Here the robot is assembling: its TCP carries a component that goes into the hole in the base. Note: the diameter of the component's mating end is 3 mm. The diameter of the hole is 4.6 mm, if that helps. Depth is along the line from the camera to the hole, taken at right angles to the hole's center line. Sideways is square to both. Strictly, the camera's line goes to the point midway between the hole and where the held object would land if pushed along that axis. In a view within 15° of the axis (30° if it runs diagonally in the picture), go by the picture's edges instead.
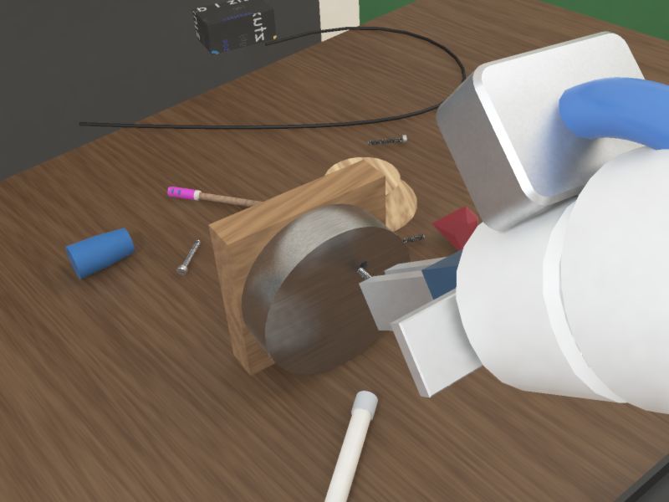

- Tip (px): (360, 270)
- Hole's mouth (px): (364, 265)
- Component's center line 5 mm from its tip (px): (366, 276)
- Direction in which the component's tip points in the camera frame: [-0.54, -0.52, 0.66]
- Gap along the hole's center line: 1.0 mm
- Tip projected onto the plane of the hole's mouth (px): (358, 269)
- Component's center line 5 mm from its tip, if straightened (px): (366, 276)

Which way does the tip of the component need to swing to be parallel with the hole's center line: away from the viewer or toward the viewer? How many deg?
Toward, 1 degree

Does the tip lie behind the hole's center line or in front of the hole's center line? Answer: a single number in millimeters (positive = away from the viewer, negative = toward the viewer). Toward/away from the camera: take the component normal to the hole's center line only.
-1.2

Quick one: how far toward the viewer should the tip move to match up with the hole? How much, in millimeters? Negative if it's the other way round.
-1.2
